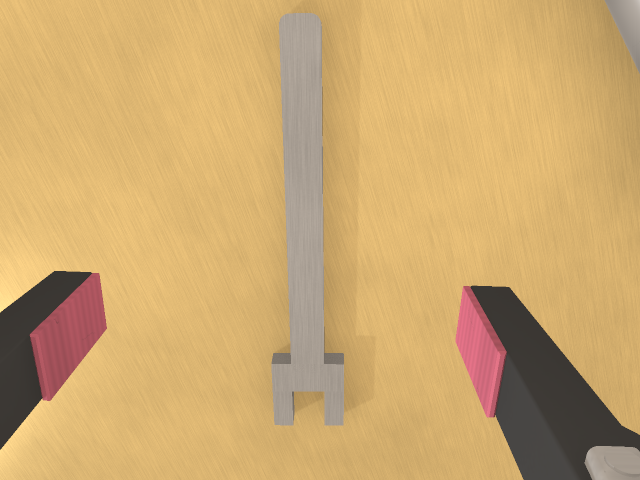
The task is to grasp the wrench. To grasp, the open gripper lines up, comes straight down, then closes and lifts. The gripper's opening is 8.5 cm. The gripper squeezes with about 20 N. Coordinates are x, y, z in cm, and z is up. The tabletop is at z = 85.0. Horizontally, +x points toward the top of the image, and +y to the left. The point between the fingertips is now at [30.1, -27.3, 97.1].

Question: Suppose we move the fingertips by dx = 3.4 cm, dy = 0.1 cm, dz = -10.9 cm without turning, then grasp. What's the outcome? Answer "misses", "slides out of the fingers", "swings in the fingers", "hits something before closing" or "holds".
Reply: misses
